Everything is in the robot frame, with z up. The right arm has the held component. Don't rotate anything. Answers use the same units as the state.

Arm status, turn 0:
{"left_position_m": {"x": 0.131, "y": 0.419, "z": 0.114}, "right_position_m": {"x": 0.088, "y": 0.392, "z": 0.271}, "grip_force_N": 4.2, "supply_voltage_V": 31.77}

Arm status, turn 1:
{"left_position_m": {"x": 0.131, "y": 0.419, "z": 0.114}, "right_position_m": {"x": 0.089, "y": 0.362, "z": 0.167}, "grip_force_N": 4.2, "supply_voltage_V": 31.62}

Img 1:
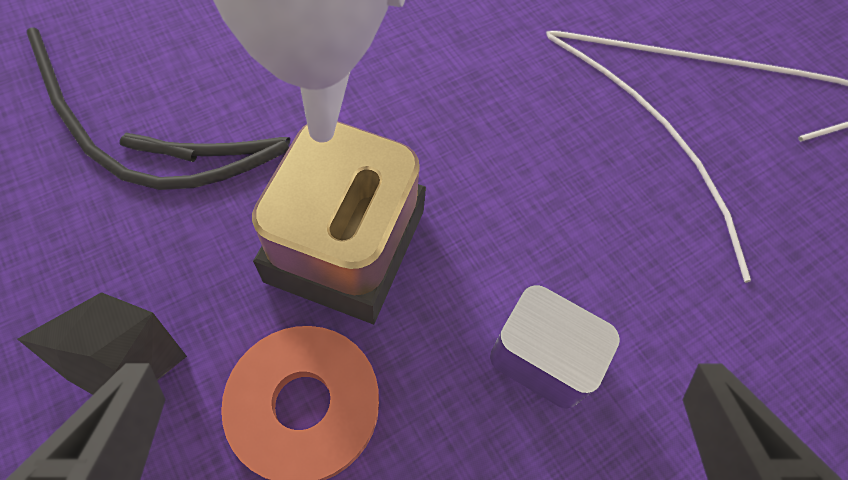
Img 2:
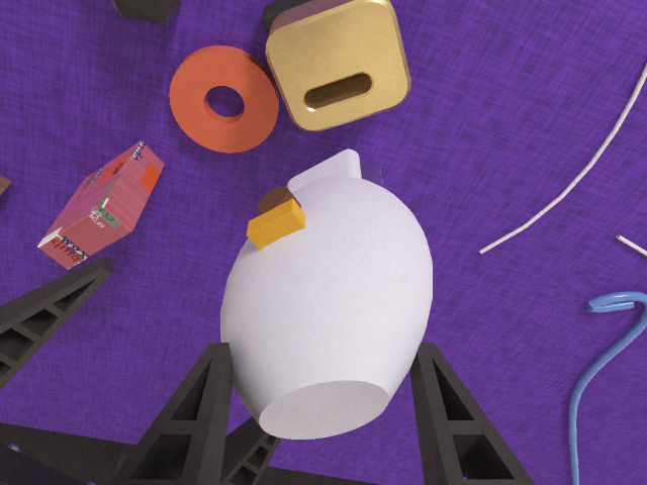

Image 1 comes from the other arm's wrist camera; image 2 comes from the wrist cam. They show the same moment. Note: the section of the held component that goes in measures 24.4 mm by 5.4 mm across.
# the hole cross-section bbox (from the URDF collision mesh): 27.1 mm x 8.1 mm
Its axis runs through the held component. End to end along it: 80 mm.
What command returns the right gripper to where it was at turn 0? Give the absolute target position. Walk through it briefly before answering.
Now at {"x": 0.089, "y": 0.362, "z": 0.167}
Move by {"x": -0.001, "y": 0.030, "z": 0.104}
x: 0.089 - 0.001 = 0.088
y: 0.362 + 0.030 = 0.392
z: 0.167 + 0.104 = 0.271
Answer: {"x": 0.088, "y": 0.392, "z": 0.271}
